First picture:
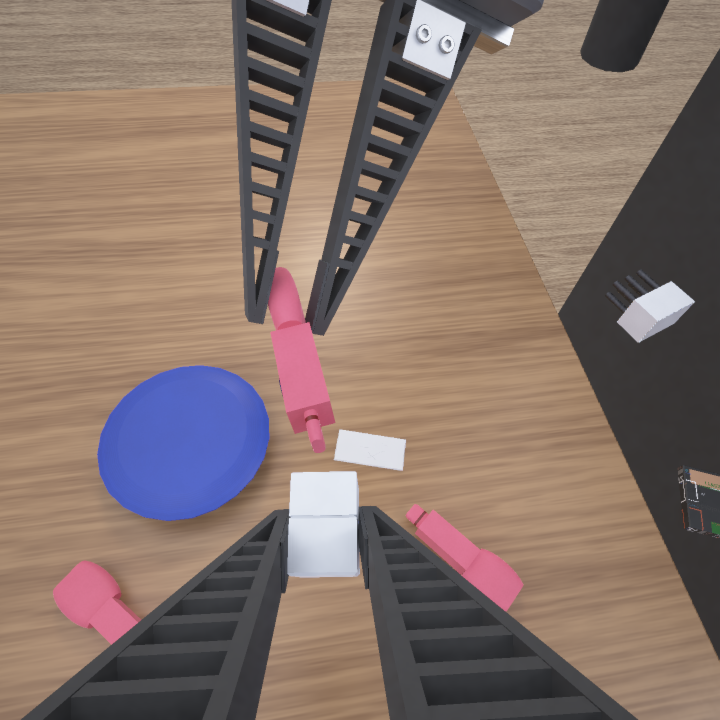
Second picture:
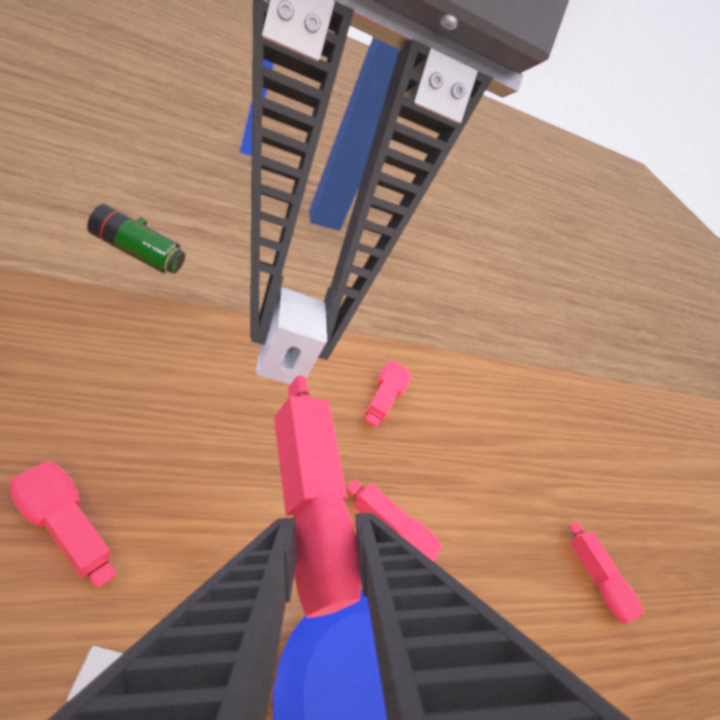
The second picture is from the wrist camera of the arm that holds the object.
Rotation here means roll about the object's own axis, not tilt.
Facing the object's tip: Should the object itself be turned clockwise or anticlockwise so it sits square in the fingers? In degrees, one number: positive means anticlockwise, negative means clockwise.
-28.1
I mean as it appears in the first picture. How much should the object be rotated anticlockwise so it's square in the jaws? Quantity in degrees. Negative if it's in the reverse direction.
-28.1
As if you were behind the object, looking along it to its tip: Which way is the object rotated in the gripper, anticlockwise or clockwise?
Clockwise
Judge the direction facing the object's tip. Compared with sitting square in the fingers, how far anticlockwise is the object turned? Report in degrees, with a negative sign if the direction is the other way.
28.1
